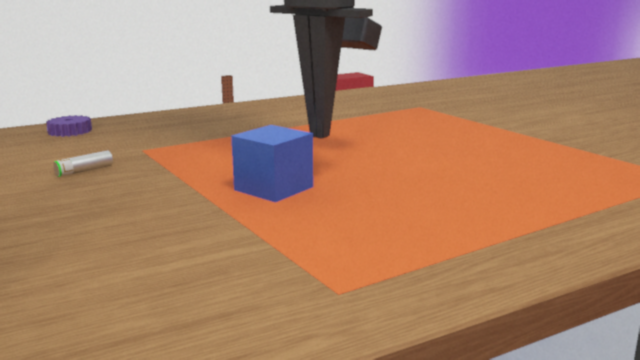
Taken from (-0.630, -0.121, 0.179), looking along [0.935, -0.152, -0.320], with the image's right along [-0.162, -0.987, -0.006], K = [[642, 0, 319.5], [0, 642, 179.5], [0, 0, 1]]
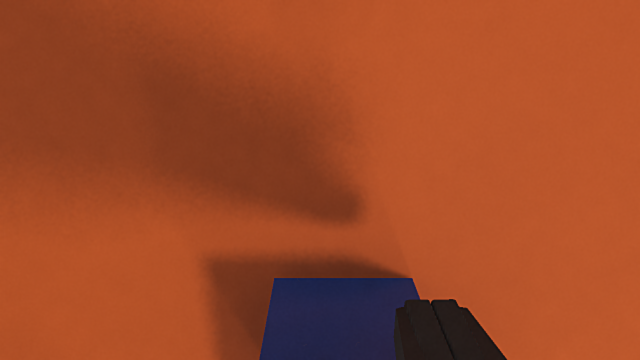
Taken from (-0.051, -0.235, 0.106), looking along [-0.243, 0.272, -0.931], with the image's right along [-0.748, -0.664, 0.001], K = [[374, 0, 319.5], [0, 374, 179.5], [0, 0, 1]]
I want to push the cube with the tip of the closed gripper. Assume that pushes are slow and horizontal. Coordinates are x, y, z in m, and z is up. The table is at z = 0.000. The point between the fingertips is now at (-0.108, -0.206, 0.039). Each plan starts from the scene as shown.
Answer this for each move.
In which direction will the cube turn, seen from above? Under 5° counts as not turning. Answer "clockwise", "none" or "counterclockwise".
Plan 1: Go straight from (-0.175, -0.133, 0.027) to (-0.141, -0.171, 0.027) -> counterclockwise
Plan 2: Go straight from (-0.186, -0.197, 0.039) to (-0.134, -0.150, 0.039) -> clockwise
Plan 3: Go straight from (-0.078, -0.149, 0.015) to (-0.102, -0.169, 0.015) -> clockwise
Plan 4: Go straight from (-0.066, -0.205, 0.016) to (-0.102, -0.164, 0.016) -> counterclockwise
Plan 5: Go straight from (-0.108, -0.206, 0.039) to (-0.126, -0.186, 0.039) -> clockwise
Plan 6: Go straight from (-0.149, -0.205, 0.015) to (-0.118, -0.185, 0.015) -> counterclockwise
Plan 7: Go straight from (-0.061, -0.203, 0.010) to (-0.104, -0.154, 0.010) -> counterclockwise
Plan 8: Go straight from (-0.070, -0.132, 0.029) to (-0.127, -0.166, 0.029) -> none
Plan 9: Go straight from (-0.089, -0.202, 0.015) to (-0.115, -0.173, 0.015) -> none
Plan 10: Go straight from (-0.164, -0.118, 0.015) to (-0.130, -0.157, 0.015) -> none
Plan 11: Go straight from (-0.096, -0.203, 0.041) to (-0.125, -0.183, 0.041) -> clockwise
